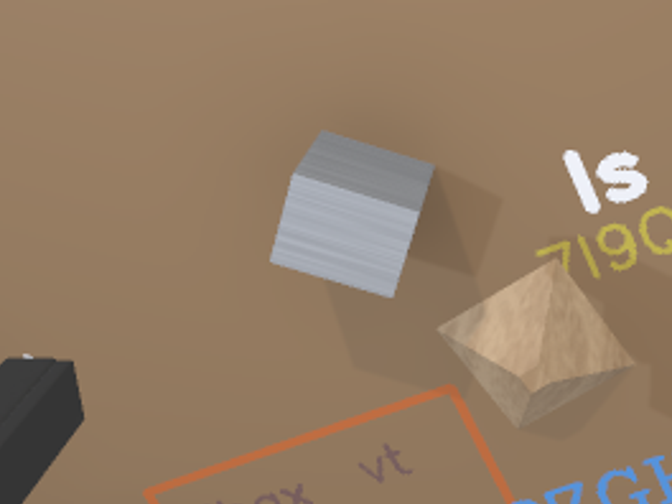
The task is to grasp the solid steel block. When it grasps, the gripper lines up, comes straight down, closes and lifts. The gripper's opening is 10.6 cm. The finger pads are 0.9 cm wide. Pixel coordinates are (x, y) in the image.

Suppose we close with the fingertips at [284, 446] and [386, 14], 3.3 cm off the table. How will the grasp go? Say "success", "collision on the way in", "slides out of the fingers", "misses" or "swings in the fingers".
misses
